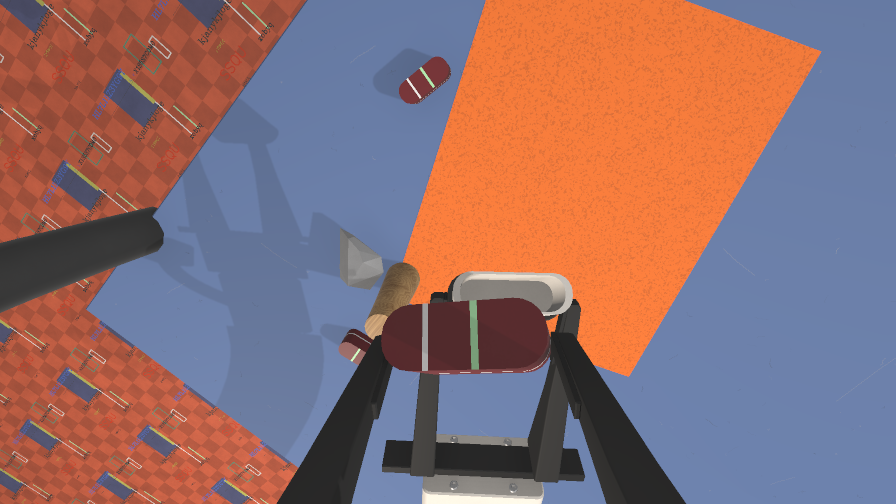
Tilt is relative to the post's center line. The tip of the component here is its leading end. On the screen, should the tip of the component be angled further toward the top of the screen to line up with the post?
Yes
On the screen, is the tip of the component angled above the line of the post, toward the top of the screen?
No
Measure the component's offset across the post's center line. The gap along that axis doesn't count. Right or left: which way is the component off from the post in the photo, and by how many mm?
Left, 14.4 mm
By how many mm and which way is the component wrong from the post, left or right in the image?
14.4 mm left
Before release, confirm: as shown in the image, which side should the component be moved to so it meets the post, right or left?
Right
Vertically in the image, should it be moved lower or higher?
Higher
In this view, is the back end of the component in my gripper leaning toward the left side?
Yes
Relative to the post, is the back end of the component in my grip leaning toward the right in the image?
No
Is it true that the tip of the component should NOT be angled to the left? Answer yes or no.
no
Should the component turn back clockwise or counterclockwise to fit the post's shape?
clockwise
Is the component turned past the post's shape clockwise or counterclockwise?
counterclockwise
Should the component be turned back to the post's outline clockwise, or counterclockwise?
clockwise
